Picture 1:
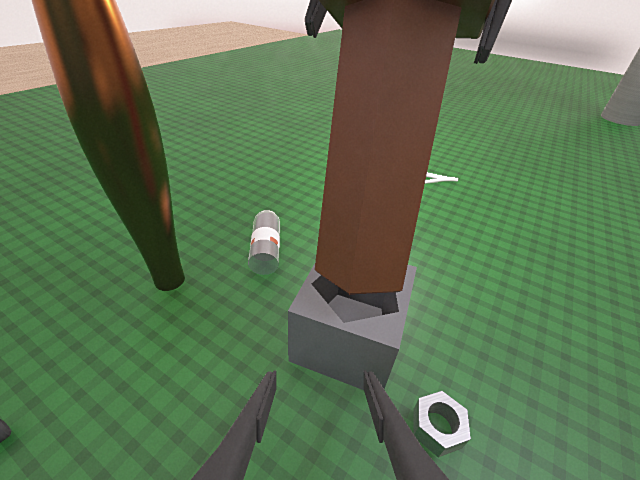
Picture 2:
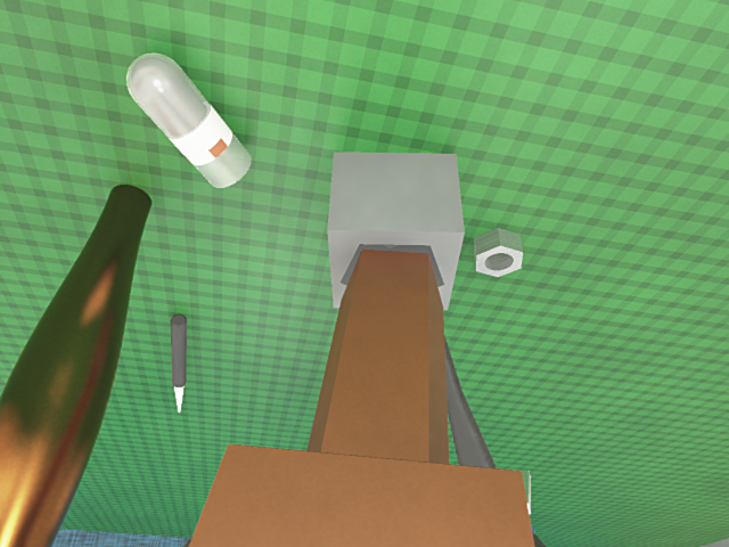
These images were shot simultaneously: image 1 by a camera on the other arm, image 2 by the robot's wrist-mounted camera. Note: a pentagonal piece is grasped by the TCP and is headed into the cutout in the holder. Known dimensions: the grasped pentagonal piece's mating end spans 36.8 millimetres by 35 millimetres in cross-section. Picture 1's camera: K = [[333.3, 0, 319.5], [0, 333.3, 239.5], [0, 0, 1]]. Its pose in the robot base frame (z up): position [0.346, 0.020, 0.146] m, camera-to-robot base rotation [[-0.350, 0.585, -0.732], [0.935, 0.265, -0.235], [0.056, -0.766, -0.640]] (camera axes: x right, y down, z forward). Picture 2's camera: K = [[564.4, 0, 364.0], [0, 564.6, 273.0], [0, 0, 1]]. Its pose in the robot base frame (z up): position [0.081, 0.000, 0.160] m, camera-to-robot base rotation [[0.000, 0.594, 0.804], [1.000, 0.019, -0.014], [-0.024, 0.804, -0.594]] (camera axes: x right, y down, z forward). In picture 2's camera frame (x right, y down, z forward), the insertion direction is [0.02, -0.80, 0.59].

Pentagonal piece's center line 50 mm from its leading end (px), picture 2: (383, 385)
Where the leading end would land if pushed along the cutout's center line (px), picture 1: (357, 287)
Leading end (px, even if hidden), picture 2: (393, 287)
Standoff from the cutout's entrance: 6.2 mm
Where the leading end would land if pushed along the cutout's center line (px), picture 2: (392, 273)
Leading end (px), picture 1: (359, 277)
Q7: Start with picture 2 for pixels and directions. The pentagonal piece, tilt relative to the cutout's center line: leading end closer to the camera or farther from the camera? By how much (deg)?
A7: Farther, 22 degrees
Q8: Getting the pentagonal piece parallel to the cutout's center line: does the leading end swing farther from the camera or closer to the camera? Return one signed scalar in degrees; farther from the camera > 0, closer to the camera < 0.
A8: -22
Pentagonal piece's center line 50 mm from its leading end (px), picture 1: (379, 157)
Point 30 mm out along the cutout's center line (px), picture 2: (393, 346)
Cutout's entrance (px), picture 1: (357, 287)
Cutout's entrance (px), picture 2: (392, 273)
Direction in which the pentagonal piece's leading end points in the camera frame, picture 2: [0.10, -0.53, 0.84]
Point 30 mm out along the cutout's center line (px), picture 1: (367, 233)
